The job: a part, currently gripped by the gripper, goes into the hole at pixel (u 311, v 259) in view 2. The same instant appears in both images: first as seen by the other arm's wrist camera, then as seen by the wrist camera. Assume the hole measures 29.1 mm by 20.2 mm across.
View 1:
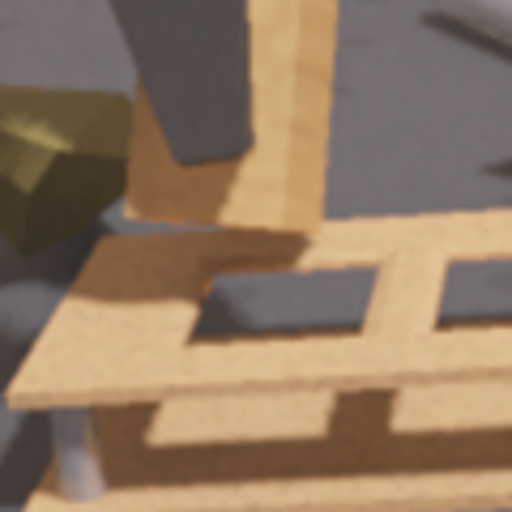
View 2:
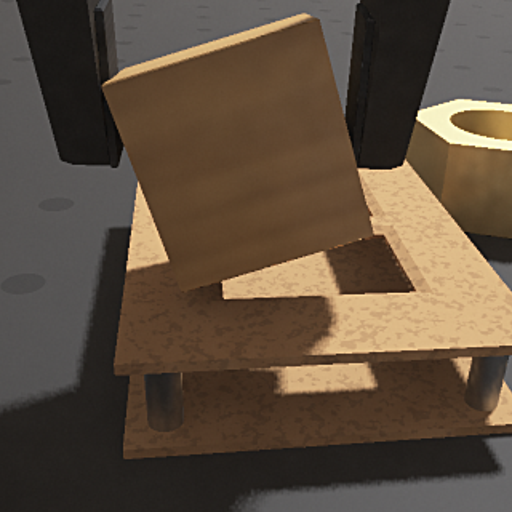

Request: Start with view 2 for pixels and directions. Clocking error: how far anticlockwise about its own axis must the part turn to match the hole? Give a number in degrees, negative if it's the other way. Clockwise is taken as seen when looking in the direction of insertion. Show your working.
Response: Across its lower end, its midline runs from [186, 269] to [363, 216]
Matched to the hole, that would run from [185, 270] to [362, 214]
So it's rolled about 3° clockwise
=> 3

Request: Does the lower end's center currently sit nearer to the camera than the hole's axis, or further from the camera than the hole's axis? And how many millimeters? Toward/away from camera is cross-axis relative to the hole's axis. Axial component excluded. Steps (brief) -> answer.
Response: View 2: lower end at [274, 242], hole at [311, 259]
View 1: lower end at [225, 226], hole at [283, 295]
Let g be the gap along the axis, d the offset away from view 2's camera, and s the offset to the right in view 2
s ≈ -5.8 mm
In view 2 it looks 2.0 mm out along the axis: 0.89 g + 0.46 d + 0.01 s = 2.0
In view 1 it looks -5.8 mm across the axis (right is positive): 0.95 d - 0.3 s = -5.8
Solving: g = 6.4 mm, d = -7.9 mm
=> 7.9 mm nearer

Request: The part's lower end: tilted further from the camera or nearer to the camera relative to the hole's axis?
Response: Nearer

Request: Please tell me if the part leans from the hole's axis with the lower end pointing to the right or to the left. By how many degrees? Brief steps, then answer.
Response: Lower end at [274, 242]
20 mm back along its center line: [231, 107]
If it were straight, that would be at [278, 105]
The difference has a component of 48.2 px to the left
At about 7.57 px/mm, that's 48.2 / 7.57 = 6.4 mm
Its upper end leans asin(6.4 / 20) = 19° that way, so its lower end points to the right
=> 19 degrees right

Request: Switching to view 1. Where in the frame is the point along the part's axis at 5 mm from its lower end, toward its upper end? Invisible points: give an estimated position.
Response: [229, 183]

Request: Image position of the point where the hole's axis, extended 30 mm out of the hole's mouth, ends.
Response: [257, 38]

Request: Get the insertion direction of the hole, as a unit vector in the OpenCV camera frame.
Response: [0.10, 0.97, 0.20]

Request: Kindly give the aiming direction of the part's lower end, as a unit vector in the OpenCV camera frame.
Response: [-0.08, 0.99, -0.08]

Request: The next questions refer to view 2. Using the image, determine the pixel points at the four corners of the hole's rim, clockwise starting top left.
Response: [217, 233], [384, 230], [417, 287], [223, 294]

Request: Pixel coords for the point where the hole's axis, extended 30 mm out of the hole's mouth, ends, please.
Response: [323, 66]

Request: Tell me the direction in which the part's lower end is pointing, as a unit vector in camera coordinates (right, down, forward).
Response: [0.27, 0.87, 0.40]

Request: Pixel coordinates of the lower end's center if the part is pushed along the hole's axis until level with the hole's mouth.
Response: [273, 281]

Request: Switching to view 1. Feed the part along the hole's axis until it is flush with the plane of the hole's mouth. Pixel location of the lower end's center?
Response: [231, 280]

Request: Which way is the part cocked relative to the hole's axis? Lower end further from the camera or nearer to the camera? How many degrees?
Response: 16 degrees nearer

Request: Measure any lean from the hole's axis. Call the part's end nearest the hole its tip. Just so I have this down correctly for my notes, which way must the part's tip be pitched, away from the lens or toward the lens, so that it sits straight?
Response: Away
